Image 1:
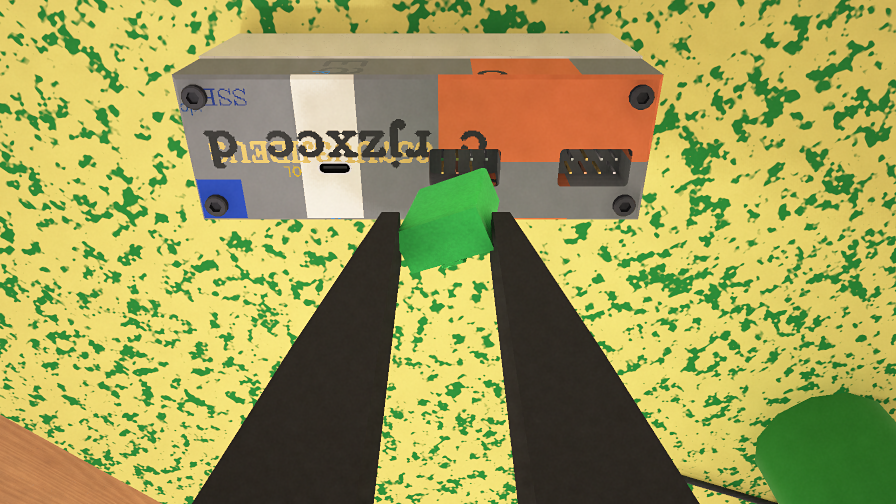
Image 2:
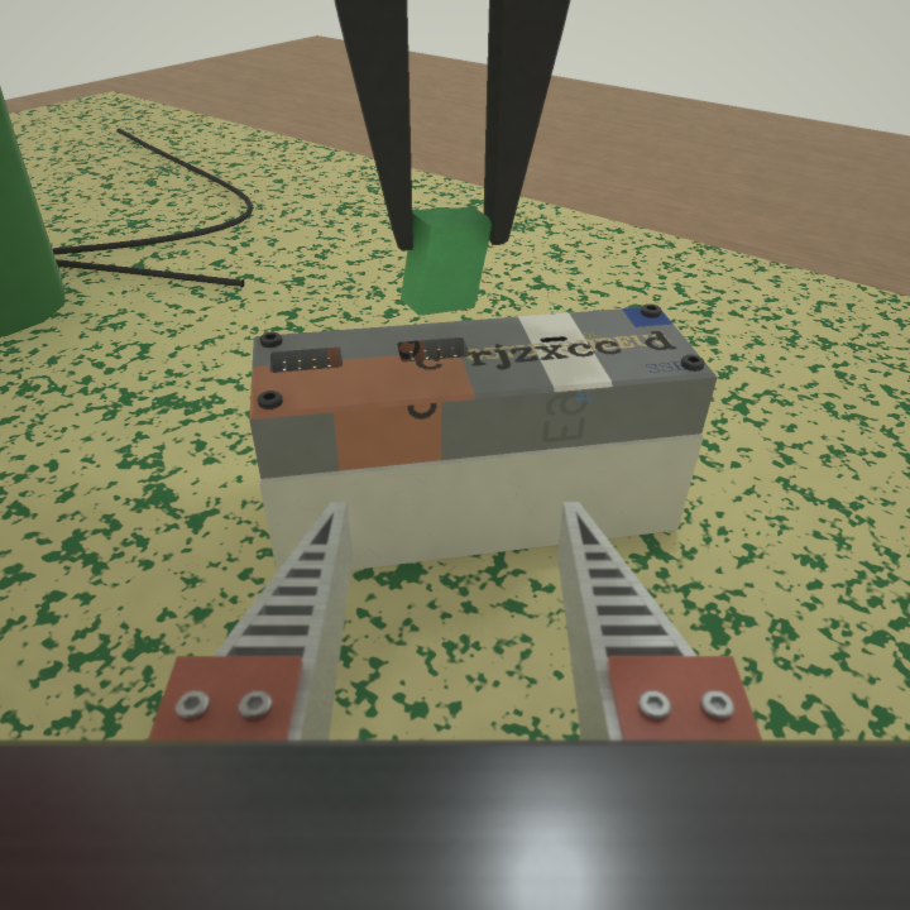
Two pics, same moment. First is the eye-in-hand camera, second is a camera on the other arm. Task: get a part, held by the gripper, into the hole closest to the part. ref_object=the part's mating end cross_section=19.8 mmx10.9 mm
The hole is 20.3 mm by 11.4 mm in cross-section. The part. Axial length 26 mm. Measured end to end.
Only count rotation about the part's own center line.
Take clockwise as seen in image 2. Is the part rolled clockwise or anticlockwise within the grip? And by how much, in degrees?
23° anticlockwise

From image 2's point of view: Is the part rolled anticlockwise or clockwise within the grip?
Anticlockwise

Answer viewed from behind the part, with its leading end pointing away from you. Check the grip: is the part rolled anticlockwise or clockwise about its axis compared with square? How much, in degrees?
23° anticlockwise

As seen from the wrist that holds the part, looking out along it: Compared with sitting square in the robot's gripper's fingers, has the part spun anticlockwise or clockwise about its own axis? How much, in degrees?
23° anticlockwise

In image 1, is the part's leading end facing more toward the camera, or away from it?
Away
